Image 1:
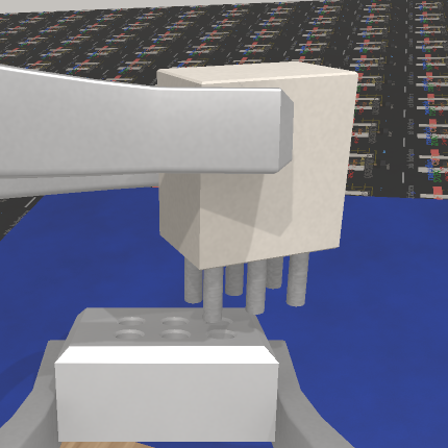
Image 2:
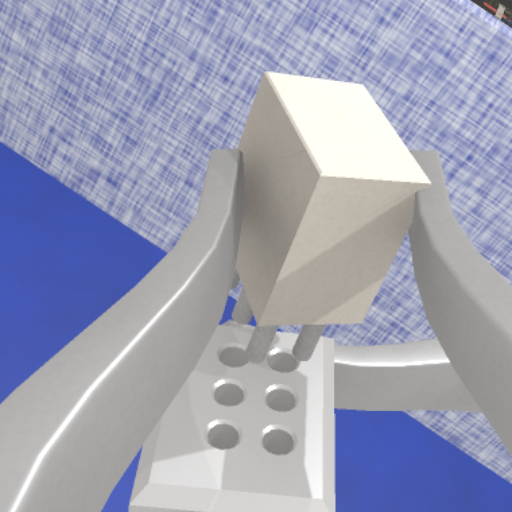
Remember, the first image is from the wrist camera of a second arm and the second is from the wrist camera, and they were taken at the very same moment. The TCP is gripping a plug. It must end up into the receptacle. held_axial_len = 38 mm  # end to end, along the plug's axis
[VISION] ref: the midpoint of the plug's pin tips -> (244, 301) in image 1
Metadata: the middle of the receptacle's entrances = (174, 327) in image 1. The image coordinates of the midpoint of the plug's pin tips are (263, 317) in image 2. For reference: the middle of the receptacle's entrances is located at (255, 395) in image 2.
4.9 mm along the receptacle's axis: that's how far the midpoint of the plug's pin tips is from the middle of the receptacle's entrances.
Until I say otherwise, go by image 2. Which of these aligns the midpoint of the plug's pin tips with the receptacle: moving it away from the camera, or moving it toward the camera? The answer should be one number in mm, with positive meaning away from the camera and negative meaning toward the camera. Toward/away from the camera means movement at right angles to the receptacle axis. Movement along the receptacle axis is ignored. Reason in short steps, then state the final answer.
Image 2: leading end at (263, 317), receptacle at (255, 395)
Image 1: leading end at (244, 301), receptacle at (174, 327)
Let g be the gap along the axis, d the offset away from image 2's camera, and s the offset to the right in image 2
s ≈ -0.5 mm
In image 2 it looks 12.2 mm out along the axis: 0.68 g + 0.73 d = 12.2
In image 1 it looks 4.7 mm out along the axis: 0.96 g - 0.01 d - 0.29 s = 4.7
Solving: g = 4.9 mm, d = 12.2 mm
So: -12.2
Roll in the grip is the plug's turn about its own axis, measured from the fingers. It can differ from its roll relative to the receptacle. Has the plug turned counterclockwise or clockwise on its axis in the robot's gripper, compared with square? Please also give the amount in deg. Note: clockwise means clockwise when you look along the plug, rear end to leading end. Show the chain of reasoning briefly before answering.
Across its leading end, its midline runs from (234, 317) to (292, 316)
Square in the fingers, that would run from (233, 309) to (293, 324)
So it's rolled about 21° counterclockwise
So: counterclockwise, 21°
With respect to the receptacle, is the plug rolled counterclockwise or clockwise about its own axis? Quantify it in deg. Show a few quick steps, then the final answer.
Across its leading end, its midline runs from (234, 317) to (292, 316)
Matched to the receptacle, that would run from (233, 309) to (293, 324)
So it's rolled about 21° counterclockwise
So: counterclockwise, 21°
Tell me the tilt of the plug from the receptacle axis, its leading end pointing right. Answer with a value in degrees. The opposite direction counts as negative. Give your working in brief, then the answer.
Leading end at (263, 317)
30 mm back along its center line: (325, 171)
If it were straight, that would be at (287, 161)
The difference has a component of 39.0 px right
At about 6.87 px/mm, that's 39.0 / 6.87 = 5.7 mm
Its rear end leans asin(5.7 / 30) = 11° that way, so its leading end points left
So: -11
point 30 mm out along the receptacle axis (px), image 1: (175, 154)
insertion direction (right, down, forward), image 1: [0.00, 0.96, 0.27]
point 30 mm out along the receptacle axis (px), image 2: (278, 239)
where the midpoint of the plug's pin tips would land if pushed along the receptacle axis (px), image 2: (260, 339)
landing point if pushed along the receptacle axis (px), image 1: (243, 327)
